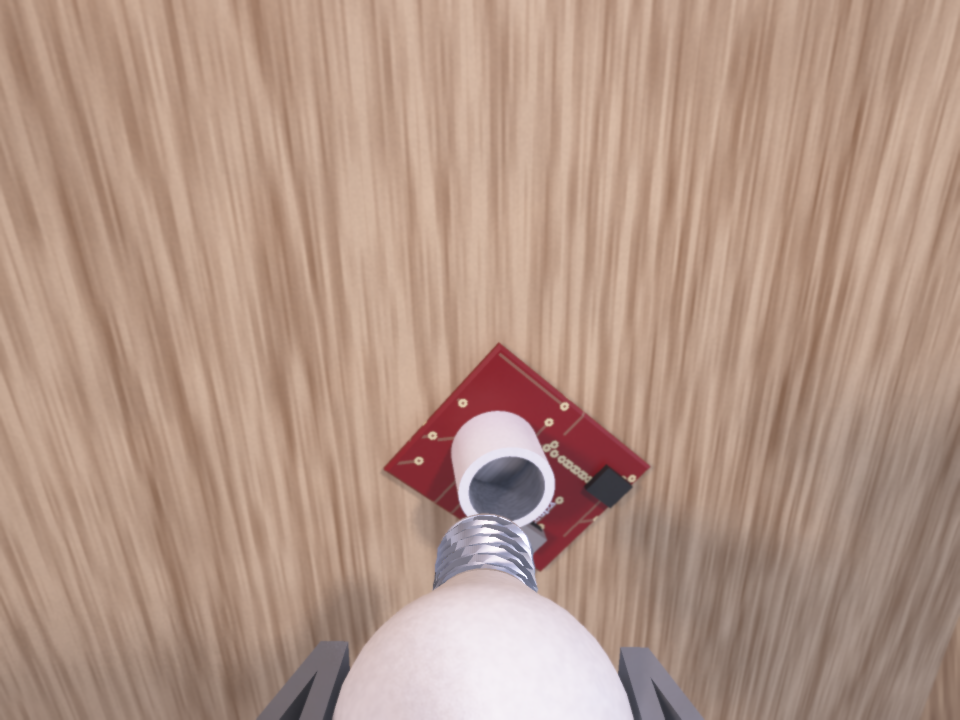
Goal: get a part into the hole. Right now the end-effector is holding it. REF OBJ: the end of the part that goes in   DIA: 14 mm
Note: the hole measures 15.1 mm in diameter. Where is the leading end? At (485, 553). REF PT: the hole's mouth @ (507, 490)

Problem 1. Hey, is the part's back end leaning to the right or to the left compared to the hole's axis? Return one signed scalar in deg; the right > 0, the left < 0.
-7
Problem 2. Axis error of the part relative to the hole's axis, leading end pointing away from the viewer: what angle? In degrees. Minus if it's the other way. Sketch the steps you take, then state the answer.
If it were straight, the part would be seen about 41° from end-on
It's seen about 33° from end-on
Its back end leans 41 - 33 = 8° toward the viewer, so its leading end points away from the viewer
Answer: 8
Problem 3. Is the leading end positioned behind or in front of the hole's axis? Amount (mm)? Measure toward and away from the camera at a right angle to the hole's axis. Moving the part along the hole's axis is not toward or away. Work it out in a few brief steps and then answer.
Leading end at (485, 553), hole at (507, 490)
Gap along the axis ≈ 27.2 mm
Pushed straight in, it lands at (463, 455)
Its miss has a component of 44.7 px toward the viewer
Scale that way ≈ 4.44 px/mm
Offset = 44.7 / 4.44 = 10.1 mm
Answer: in front, 10.1 mm
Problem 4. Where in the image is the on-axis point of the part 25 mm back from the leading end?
(483, 692)
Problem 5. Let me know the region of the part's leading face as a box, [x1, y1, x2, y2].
[439, 512, 531, 593]
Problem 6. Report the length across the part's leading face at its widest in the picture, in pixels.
93 px
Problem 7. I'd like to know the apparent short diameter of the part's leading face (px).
81 px
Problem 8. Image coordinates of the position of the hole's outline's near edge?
(499, 457)
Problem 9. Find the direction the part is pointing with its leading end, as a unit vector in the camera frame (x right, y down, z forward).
[0.02, -0.26, 0.97]
